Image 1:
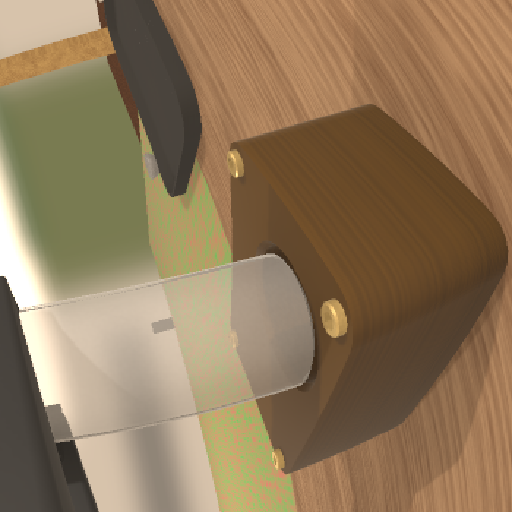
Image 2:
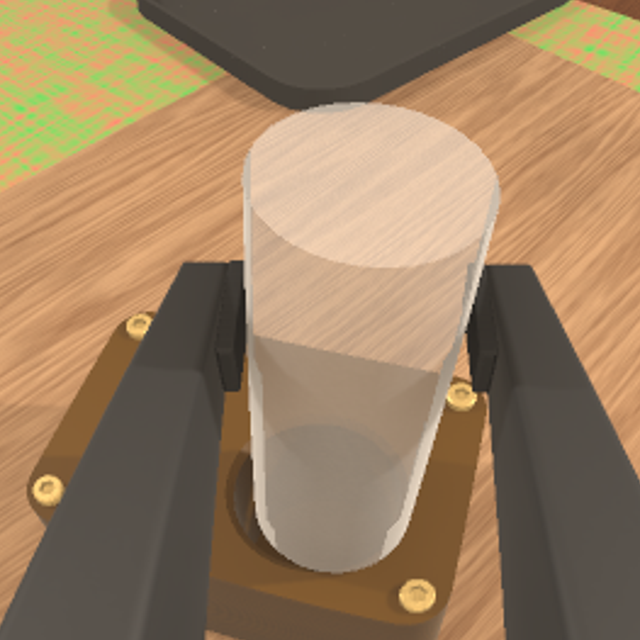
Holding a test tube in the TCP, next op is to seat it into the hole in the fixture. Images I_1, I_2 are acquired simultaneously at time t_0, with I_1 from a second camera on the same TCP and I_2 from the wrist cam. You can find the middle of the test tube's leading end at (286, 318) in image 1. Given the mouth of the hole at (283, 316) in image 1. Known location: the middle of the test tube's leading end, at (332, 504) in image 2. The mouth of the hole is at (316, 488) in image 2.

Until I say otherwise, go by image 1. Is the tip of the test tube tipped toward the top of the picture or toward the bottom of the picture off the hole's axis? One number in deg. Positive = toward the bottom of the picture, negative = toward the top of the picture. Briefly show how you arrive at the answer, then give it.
Tip at (286, 318)
30 mm back along its center line: (142, 355)
If it were straight, that would be at (144, 363)
The difference has a component of 7.7 px toward the top of the picture
At about 5.09 px/mm, that's 7.7 / 5.09 = 1.5 mm
Its back end leans asin(1.5 / 30) = 3° that way, so its tip points toward the bottom of the picture
Answer: 3
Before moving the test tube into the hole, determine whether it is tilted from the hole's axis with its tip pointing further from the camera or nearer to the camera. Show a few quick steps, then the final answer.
If it were straight, the test tube would be seen about 72° from end-on
It's seen about 69° from end-on
Its back end leans 72 - 69 = 3° nearer to the camera, so its tip points further from the camera
Answer: further
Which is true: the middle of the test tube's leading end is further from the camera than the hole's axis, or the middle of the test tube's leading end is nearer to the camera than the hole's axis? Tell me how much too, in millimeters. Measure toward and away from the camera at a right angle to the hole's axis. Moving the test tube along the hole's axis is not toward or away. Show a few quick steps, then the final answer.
Image 1: tip at (286, 318), hole at (283, 316)
Image 2: tip at (332, 504), hole at (316, 488)
Let g be the gap along the axis, d the offset away from image 1's camera, and s the offset downward in image 1
s ≈ 0.6 mm
In image 1 it looks -0.5 mm out along the axis: 0.95 g + 0.31 d = -0.5
In image 2 it looks 2.6 mm across the axis (right is positive): -0.64 d - 0.77 s = 2.6
Solving: g = 1.0 mm, d = -4.8 mm
Answer: nearer, 4.8 mm
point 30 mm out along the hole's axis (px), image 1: (148, 359)
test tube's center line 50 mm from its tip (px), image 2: (354, 326)
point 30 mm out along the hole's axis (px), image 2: (309, 395)
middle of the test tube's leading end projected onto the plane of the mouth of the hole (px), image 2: (333, 507)
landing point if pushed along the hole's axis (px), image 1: (291, 317)
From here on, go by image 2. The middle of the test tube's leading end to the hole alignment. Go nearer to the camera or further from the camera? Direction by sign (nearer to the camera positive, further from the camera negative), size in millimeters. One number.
-4.0
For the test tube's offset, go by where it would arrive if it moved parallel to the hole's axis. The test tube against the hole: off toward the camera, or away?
toward the camera
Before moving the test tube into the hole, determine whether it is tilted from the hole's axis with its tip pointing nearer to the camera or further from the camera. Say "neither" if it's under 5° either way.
neither
